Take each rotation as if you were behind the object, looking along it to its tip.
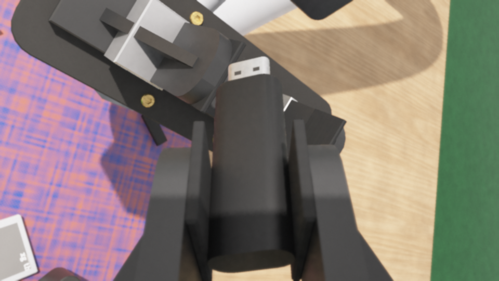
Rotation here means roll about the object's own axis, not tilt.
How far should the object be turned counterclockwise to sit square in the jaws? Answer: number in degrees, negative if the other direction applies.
-16
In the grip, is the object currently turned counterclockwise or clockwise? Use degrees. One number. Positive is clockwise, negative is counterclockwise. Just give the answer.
-16
